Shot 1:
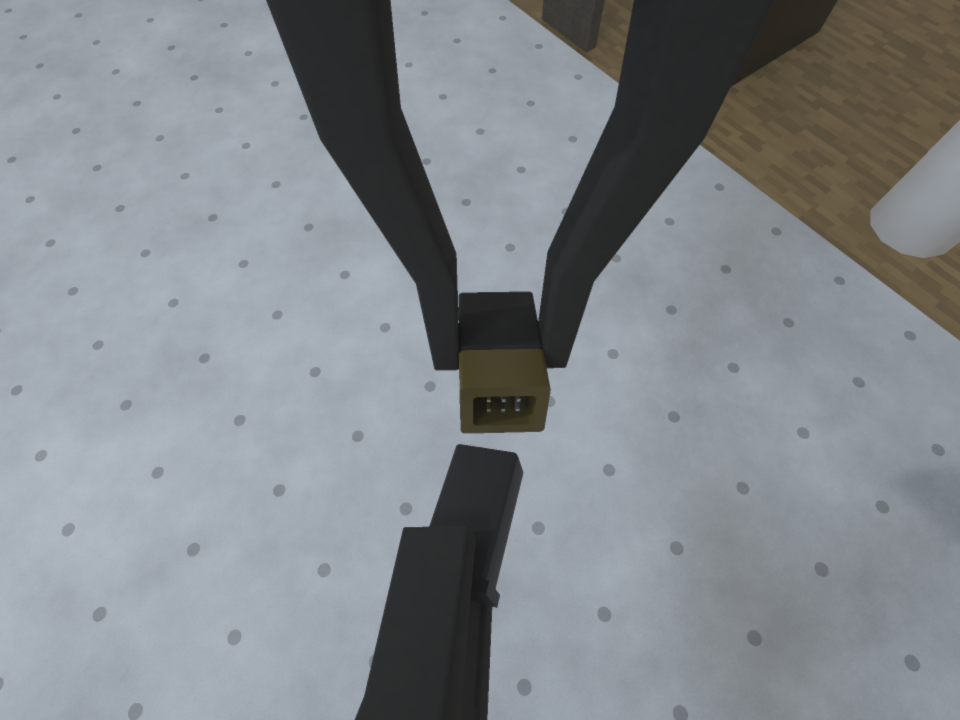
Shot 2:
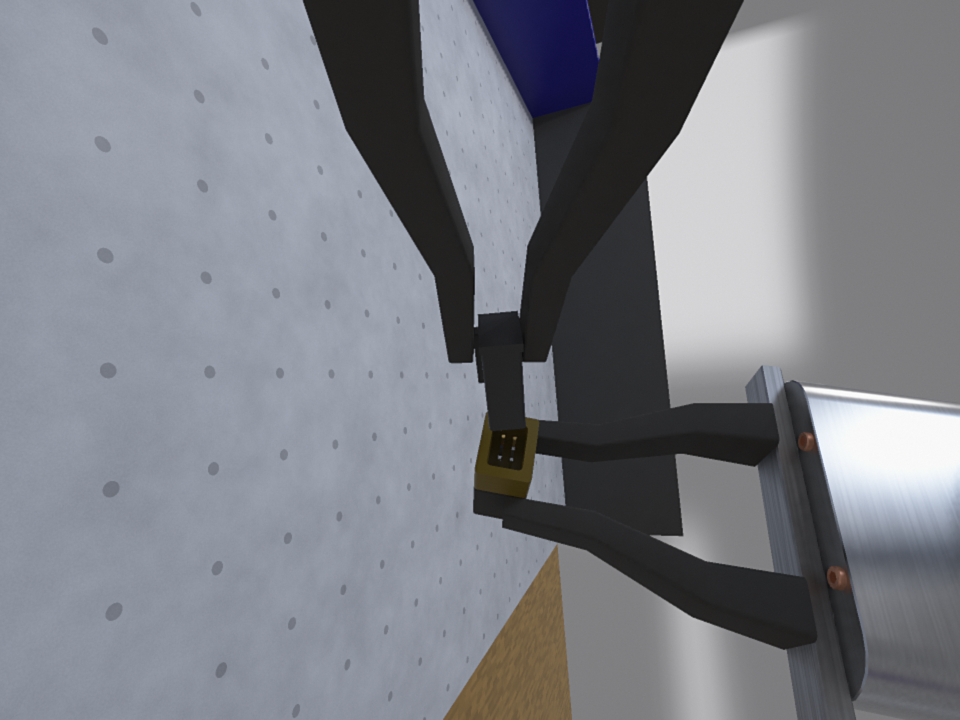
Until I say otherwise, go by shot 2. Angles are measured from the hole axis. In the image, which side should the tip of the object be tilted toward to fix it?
Left
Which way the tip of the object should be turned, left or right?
It should be turned to the left.
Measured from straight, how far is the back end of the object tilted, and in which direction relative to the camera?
18°, away from the camera
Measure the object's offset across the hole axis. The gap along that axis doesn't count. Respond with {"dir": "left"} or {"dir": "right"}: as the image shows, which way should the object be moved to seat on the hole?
{"dir": "right"}
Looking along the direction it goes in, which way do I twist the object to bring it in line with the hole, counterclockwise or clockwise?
Twist it 12° clockwise.
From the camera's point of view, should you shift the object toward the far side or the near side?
The near side
